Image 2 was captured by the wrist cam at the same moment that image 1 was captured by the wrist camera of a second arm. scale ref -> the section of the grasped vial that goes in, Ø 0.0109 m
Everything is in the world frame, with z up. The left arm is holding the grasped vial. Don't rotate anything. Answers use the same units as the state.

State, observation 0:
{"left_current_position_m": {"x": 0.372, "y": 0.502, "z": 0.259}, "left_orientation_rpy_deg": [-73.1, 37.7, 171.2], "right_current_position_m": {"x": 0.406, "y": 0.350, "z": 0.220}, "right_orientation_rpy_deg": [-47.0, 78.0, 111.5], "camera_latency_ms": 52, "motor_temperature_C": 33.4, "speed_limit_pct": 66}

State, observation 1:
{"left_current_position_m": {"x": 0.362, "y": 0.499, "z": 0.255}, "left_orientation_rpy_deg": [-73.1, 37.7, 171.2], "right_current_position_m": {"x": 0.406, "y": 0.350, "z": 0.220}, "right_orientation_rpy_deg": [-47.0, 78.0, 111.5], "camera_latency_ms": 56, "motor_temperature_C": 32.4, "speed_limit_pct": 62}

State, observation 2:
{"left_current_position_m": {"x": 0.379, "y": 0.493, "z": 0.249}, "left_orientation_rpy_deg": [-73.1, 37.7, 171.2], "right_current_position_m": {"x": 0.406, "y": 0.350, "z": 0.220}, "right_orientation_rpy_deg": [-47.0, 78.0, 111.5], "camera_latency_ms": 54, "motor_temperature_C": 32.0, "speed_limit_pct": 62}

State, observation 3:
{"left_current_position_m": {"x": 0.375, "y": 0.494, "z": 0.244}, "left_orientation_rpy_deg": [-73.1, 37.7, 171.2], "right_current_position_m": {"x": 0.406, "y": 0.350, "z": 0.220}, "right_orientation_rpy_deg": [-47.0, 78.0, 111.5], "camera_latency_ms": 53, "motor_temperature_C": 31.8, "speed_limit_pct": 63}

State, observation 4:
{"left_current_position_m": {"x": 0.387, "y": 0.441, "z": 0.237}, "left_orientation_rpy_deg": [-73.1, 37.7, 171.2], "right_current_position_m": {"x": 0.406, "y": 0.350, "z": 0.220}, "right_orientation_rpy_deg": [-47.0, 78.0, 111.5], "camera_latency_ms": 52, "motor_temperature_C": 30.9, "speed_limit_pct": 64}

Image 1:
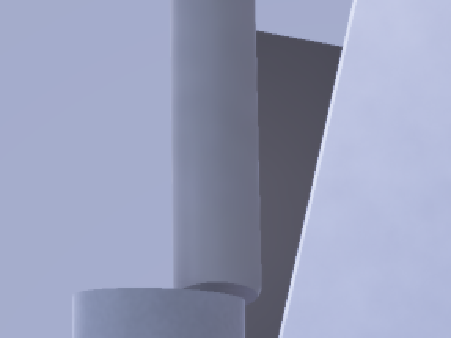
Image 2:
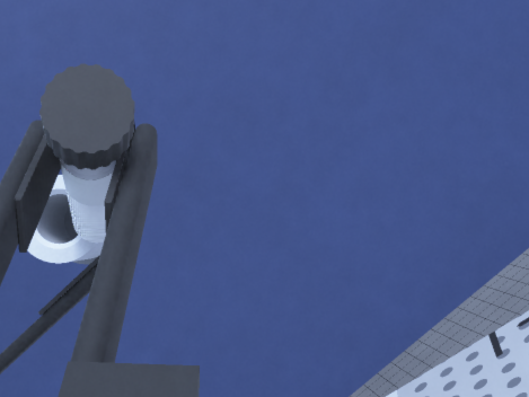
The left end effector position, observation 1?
{"x": 0.362, "y": 0.499, "z": 0.255}

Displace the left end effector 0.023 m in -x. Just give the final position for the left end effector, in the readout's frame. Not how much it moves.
{"x": 0.364, "y": 0.441, "z": 0.237}
